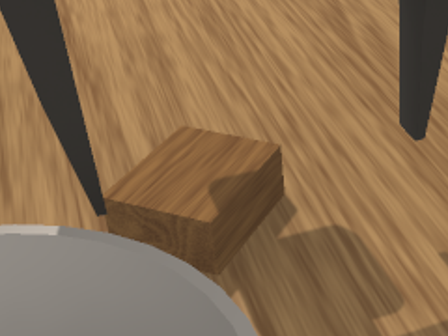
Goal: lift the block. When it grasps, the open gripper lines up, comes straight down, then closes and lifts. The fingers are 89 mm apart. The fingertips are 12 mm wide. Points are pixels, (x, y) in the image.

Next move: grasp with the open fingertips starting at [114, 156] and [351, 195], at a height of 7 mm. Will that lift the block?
Yes.
